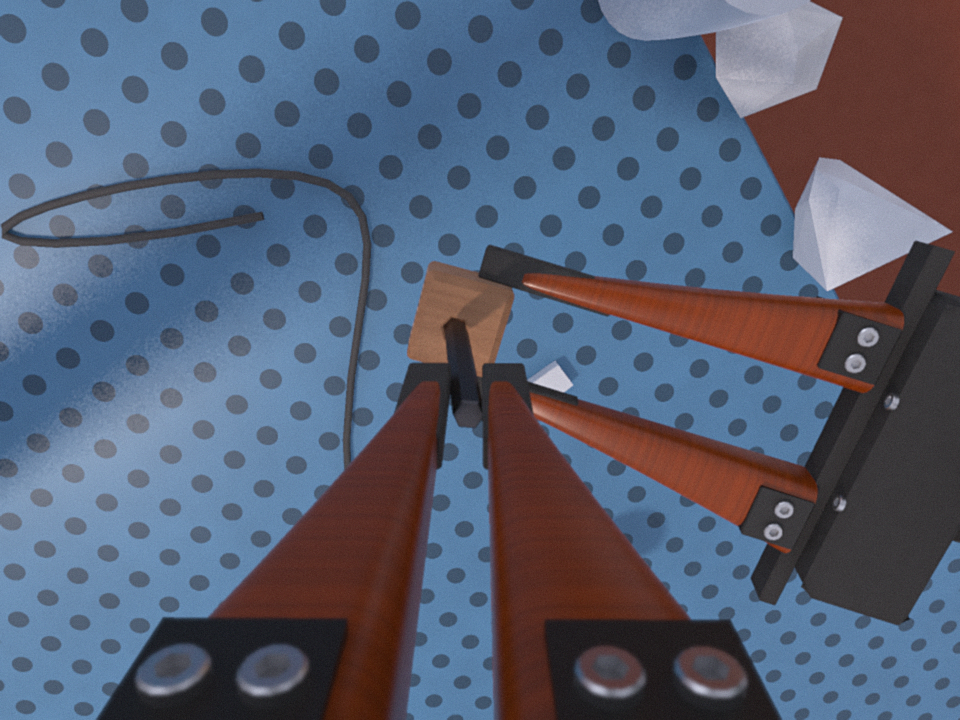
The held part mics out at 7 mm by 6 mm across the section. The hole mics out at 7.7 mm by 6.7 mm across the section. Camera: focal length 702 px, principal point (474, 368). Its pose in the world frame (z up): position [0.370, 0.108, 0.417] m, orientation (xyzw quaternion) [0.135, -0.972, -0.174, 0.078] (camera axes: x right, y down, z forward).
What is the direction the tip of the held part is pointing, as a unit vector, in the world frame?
[-0.05, 0.03, -1.00]
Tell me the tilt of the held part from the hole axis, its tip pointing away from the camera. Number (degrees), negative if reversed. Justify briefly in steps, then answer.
Tip at (456, 331)
50 mm back along its center line: (465, 391)
If it were straight, that would be at (458, 396)
The difference has a component of 4.9 px toward the camera
At about 4.11 px/mm, that's 4.9 / 4.11 = 1.2 mm
Its back end leans asin(1.2 / 50) = 1° that way, so its tip points away from the camera
Final answer: 1
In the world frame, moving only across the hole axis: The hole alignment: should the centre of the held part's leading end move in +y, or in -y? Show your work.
Move right ≈ -0.4 mm, along [-0.95, -0.31, 0.07]
Move away from the camera ≈ 1.1 mm, along [-0.31, 0.95, 0.02]
y: -0.4 × -0.31 + 1.1 × 0.95 = 1.2 mm
Final answer: +y
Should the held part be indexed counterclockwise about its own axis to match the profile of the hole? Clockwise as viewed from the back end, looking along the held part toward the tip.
No
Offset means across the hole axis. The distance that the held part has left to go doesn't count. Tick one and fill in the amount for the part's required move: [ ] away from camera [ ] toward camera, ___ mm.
Away from camera, 1.1 mm
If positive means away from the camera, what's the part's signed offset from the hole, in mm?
-1.1 mm
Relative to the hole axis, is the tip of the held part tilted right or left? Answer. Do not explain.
Left
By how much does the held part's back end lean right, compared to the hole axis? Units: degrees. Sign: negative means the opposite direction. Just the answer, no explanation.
2
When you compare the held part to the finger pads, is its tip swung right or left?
Left
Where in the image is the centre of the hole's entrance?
(455, 329)
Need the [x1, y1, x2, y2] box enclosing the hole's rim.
[443, 318, 467, 341]
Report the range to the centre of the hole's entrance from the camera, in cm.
21.1 cm
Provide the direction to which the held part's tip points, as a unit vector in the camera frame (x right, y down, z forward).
[-0.06, -0.32, 0.95]
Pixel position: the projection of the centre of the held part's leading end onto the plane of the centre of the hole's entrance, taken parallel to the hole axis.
(456, 326)
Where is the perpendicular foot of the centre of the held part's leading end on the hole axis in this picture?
(455, 335)
